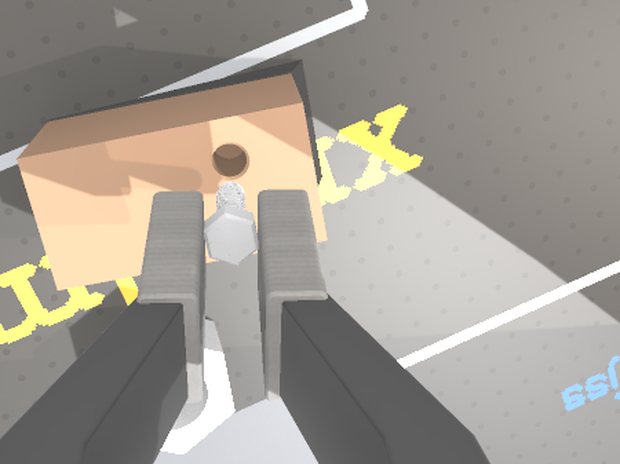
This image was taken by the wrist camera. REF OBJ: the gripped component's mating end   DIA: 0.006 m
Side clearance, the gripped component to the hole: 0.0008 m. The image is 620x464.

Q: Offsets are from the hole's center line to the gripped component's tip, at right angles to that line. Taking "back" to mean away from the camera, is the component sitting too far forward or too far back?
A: too far back
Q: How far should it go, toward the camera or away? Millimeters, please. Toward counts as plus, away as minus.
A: +5 mm
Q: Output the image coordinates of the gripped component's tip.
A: (230, 194)
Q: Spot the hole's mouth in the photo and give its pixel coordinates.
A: (229, 161)
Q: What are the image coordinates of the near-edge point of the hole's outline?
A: (229, 144)
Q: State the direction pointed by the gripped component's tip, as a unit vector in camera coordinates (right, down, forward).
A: [-0.01, -0.31, 0.95]
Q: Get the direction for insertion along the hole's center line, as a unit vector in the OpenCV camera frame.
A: [-0.01, -0.31, 0.95]
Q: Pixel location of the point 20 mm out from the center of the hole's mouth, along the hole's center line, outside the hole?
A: (229, 195)
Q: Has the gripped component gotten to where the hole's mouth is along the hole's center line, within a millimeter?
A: No
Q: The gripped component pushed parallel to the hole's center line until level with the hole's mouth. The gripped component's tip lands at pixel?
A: (230, 184)
